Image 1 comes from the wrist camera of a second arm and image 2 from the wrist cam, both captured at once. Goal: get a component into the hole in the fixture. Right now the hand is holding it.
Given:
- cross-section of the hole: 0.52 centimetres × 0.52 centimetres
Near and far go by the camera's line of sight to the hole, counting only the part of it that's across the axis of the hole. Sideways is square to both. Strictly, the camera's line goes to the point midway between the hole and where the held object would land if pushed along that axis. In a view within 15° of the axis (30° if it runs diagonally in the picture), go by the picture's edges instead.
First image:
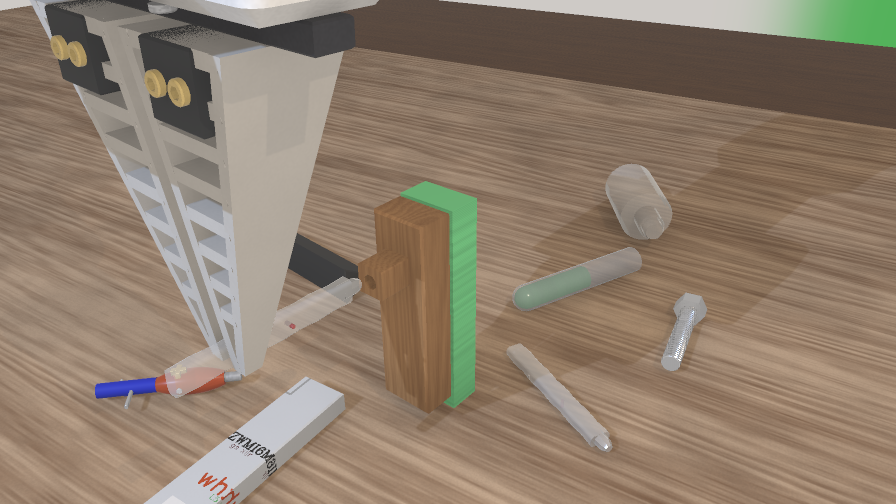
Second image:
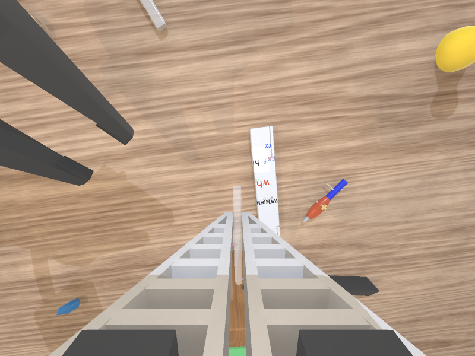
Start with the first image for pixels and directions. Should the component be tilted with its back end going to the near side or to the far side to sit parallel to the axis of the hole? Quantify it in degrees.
2 deg to the far side

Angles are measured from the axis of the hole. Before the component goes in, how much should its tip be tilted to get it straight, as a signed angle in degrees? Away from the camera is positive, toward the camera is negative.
-2°

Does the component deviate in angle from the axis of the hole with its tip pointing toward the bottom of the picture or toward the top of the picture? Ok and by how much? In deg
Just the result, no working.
1 deg down

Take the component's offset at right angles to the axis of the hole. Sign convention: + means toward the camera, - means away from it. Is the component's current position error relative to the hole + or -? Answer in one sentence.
The error is +.

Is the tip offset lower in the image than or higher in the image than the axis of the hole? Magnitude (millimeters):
1.7 mm higher
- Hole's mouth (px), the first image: [370, 282]
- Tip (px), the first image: [359, 282]
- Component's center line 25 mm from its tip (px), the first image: [298, 315]
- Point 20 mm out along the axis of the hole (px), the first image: [325, 308]
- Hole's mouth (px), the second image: [245, 286]
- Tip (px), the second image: [238, 283]
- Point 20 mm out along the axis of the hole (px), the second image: [245, 262]
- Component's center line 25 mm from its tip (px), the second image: [238, 251]
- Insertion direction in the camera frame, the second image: [0.00, 0.97, 0.25]
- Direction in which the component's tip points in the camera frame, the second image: [0.02, 0.96, 0.28]
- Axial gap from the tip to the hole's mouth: 9.2 mm
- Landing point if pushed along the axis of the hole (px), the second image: [238, 294]
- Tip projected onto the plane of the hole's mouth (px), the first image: [379, 271]
